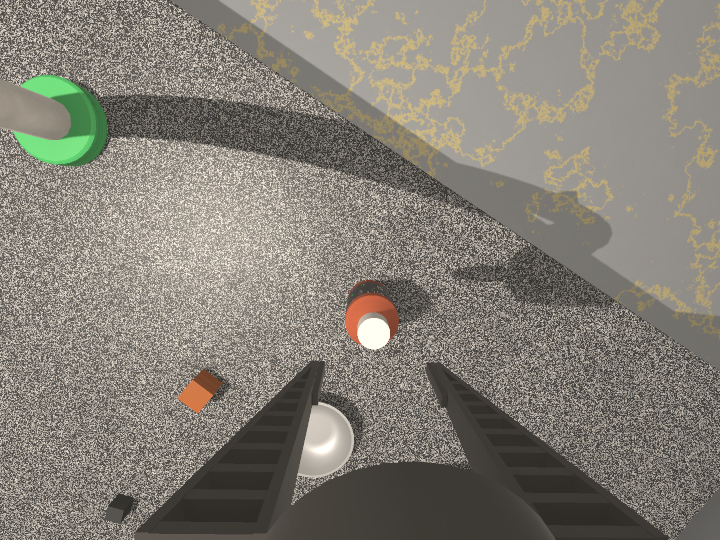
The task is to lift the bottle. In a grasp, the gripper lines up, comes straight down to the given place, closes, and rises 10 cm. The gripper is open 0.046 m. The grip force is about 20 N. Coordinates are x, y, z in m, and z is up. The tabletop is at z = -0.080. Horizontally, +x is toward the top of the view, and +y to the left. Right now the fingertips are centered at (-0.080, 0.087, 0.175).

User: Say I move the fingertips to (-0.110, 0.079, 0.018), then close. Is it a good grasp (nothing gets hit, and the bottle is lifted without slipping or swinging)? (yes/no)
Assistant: yes
